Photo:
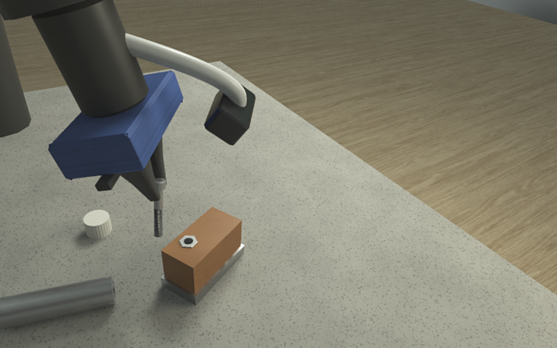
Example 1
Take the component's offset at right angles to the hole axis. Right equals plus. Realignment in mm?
24.8 mm

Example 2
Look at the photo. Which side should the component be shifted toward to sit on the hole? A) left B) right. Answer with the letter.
B

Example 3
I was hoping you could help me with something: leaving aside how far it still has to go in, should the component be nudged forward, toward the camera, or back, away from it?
forward

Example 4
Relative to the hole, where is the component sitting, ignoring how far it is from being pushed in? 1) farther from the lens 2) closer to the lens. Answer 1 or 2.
1

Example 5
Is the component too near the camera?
No

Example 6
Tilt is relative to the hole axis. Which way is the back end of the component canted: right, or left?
It's canted right.

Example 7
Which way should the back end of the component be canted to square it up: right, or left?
It should be canted left.

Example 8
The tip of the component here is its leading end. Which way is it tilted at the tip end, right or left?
left

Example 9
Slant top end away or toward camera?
toward

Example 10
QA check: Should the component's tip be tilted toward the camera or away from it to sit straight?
The tip should be tilted 14.6° away from the camera.

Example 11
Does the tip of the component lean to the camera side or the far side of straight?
It leans to the camera side, by 14.6°.
